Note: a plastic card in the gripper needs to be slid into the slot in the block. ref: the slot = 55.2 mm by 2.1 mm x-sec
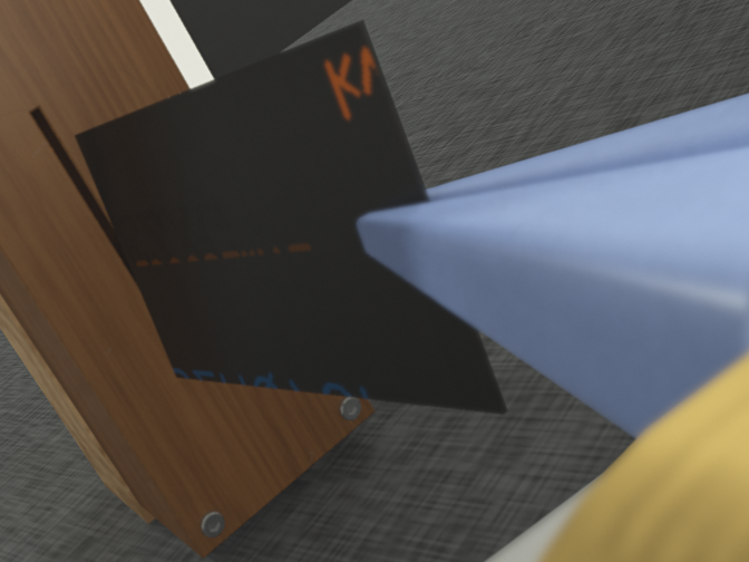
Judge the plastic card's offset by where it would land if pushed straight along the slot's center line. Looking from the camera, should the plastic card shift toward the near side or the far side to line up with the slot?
Near side
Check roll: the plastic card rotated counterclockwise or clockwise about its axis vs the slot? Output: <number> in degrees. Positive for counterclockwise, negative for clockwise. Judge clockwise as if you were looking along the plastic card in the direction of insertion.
-10
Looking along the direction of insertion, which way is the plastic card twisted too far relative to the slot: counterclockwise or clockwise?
clockwise
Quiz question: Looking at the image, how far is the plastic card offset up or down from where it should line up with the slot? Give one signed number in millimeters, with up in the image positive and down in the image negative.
-5.7 mm
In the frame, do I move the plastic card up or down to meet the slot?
up
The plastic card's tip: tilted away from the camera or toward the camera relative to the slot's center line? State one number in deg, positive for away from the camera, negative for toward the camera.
-7
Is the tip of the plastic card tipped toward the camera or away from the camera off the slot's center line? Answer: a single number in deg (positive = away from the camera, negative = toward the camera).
-7
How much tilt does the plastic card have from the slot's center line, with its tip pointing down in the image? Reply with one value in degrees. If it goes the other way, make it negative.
7
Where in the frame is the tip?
[127, 257]
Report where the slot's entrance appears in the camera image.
[107, 227]
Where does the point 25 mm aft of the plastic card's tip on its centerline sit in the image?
[190, 250]
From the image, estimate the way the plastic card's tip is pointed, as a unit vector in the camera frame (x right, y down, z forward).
[-0.52, 0.08, 0.85]
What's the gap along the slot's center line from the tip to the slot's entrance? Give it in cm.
0.12 cm
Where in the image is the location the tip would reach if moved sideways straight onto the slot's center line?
[109, 227]
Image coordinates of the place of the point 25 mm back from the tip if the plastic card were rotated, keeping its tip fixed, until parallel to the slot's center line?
[173, 264]
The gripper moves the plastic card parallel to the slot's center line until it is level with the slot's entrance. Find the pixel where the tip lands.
[125, 257]
